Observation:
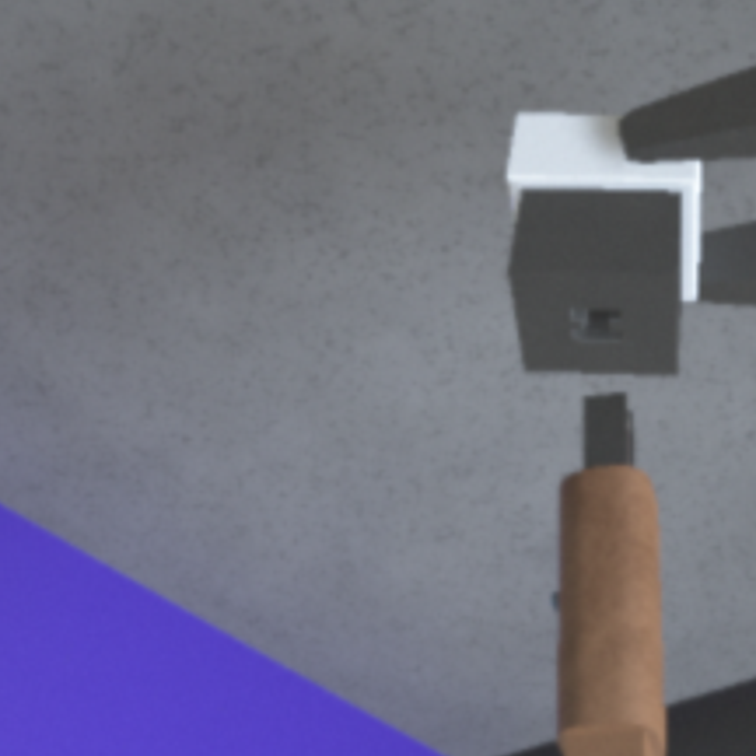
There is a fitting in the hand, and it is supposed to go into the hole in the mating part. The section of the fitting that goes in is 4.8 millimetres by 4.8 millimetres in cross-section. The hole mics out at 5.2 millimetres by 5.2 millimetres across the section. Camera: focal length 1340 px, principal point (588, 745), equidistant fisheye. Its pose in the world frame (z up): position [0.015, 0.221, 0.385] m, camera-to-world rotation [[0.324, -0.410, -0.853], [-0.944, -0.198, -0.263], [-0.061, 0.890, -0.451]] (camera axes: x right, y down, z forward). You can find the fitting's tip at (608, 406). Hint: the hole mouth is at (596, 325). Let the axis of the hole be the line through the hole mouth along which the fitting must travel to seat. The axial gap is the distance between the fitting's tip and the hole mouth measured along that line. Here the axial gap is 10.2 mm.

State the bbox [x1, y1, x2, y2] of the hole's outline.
[571, 309, 620, 340]
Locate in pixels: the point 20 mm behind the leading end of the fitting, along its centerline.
(610, 566)
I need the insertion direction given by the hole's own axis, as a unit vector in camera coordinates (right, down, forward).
[0.08, -0.93, 0.36]
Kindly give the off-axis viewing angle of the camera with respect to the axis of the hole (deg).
51
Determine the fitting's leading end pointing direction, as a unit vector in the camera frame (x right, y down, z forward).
[0.00, -0.92, 0.38]
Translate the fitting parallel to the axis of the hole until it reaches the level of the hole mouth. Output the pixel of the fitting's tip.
(615, 332)
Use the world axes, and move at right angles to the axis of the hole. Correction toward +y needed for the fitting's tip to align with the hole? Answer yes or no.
Yes
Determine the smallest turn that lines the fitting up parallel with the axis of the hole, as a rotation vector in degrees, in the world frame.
[-4, -2, 0]
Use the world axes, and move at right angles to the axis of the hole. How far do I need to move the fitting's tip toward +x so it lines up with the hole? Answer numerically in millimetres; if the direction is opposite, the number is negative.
+0.4
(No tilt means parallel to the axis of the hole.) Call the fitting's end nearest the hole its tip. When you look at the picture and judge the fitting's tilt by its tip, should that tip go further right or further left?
The tip should go further right.
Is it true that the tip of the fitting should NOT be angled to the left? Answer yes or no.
yes
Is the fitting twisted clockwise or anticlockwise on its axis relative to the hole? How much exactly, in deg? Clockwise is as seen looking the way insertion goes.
Can't tell exactly from this view: somewhere between 3° clockwise and 28° anticlockwise. A closer look or another angle would help.
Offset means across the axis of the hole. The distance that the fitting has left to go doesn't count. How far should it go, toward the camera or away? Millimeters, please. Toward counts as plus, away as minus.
+1.0 mm
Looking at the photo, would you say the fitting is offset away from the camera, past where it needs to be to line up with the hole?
Yes
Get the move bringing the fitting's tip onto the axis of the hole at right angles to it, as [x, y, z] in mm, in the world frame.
[0.4, 2.4, 0.1]
